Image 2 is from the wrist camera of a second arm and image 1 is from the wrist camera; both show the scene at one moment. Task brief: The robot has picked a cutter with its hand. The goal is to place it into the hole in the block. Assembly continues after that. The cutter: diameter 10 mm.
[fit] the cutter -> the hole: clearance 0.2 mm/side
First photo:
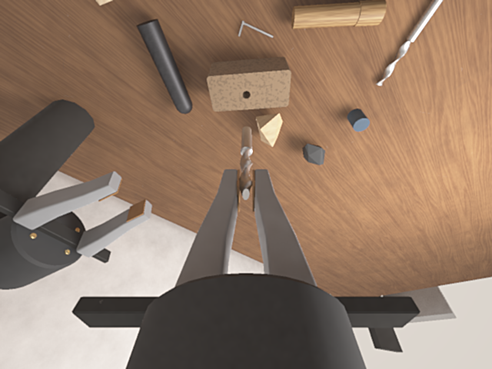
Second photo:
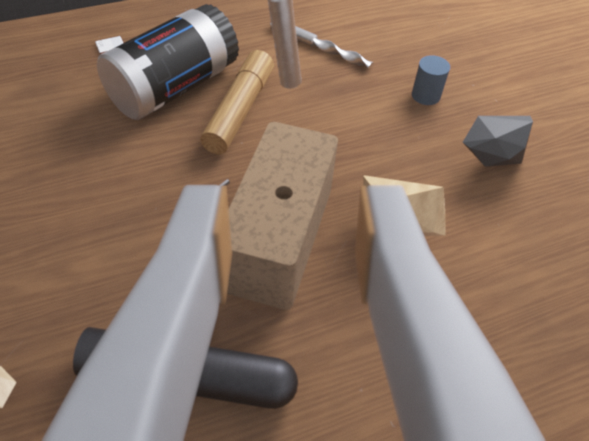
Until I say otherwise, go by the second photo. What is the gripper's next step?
Swing the cutter's rear end 8.6 deg right and 2.5 deg towards the camera, pivoting on its leading end. Shift the cutter 1 mm left. Then guide it straight in.
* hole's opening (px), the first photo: x=246, y=94
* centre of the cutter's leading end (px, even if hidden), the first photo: x=246, y=130
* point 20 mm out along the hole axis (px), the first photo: x=246, y=102
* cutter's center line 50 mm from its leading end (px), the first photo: x=246, y=155
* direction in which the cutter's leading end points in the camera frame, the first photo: [0.01, -0.63, 0.78]
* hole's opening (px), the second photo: x=283, y=192
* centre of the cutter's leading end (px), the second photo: x=291, y=83
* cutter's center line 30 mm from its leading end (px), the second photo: x=283, y=24
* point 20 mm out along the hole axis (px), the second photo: x=284, y=168
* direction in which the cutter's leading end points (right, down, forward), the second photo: [0.11, 0.64, 0.77]
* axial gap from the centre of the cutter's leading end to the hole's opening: 79 mm
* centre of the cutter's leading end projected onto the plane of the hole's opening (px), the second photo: x=285, y=193
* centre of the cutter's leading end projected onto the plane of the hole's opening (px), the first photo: x=246, y=95
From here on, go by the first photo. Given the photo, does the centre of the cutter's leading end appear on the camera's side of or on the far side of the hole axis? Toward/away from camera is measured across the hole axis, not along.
far side
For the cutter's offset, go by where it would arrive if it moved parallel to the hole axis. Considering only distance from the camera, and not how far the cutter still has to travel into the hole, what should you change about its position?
Move it closer to the camera
